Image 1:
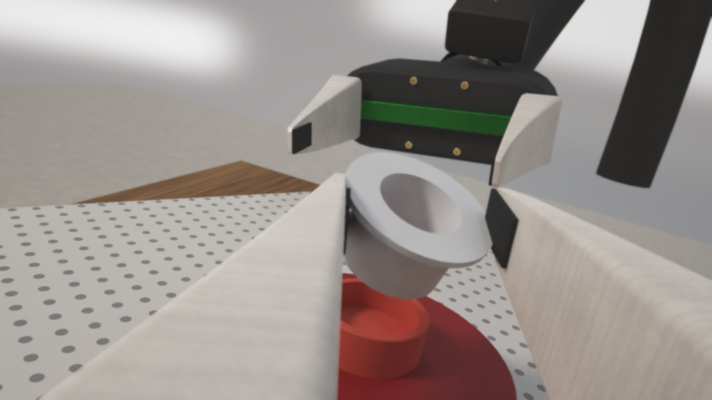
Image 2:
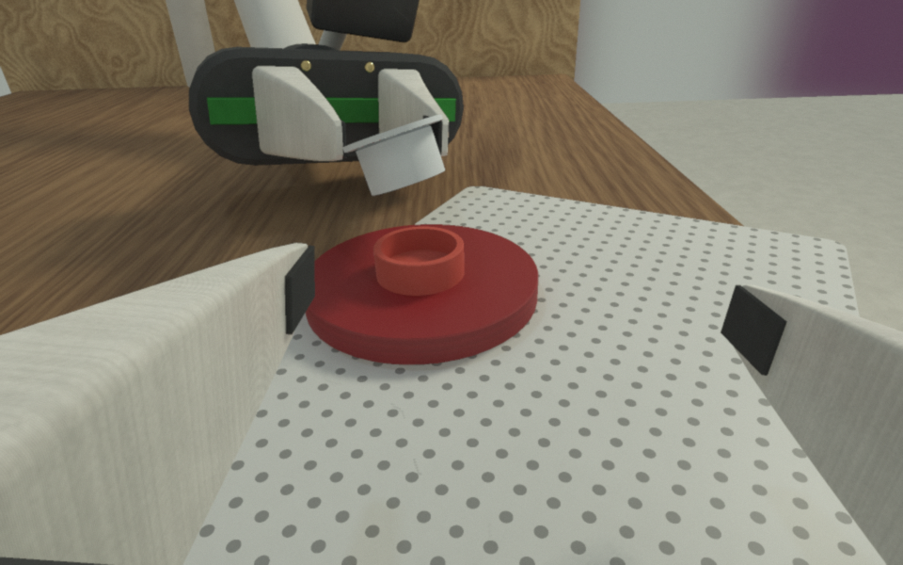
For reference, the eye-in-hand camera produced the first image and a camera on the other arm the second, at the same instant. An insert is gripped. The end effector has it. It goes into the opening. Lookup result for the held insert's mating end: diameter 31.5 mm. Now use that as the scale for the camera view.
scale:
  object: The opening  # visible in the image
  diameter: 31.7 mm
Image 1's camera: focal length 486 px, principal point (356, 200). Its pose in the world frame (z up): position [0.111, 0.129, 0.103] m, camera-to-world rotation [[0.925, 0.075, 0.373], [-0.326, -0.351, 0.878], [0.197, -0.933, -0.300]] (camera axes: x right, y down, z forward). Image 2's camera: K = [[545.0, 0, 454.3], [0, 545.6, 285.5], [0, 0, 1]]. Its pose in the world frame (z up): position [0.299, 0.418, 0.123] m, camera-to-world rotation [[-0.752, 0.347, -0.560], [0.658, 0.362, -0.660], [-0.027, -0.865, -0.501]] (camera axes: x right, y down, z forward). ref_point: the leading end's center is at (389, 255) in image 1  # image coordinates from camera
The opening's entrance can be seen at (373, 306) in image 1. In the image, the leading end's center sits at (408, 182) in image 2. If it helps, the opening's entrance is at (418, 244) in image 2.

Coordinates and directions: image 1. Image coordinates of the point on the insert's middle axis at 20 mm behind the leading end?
(419, 204)

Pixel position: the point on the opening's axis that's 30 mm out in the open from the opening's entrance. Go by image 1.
(394, 220)

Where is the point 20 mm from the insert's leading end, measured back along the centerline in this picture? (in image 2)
(391, 134)

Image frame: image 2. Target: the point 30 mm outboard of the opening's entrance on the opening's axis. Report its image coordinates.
(414, 174)

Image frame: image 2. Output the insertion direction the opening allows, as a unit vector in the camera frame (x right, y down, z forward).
[0.03, 0.87, 0.50]

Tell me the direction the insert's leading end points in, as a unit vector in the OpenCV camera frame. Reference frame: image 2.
[0.31, 0.91, 0.27]

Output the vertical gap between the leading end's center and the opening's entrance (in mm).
23.2 mm

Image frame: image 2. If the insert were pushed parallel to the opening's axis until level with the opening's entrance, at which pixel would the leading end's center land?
(412, 234)

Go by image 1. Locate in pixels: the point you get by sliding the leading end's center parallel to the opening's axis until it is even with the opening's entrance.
(372, 323)

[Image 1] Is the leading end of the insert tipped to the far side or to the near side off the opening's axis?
far side

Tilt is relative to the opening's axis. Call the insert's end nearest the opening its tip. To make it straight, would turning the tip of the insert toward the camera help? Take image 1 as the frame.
Yes

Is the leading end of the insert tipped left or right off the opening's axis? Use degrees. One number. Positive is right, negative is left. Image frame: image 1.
-13

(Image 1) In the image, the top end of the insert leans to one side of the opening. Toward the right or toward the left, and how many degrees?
Toward the right, 13°

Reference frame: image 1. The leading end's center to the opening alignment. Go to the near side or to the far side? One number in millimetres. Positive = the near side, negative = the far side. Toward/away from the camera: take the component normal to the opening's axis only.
-10.8

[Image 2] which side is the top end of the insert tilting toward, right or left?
left

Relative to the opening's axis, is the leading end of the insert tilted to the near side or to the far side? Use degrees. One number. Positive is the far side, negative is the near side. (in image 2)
-15

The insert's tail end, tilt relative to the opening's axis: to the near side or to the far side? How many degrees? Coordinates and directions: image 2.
far side, 15°
